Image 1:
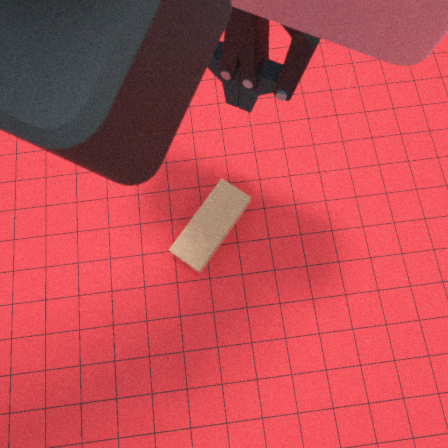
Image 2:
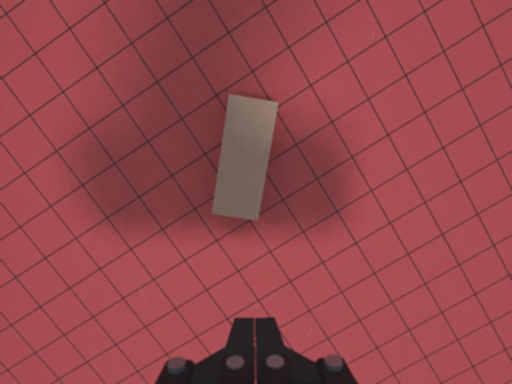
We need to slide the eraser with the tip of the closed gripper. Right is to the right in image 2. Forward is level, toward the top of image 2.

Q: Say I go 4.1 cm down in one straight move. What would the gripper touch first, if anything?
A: Nothing
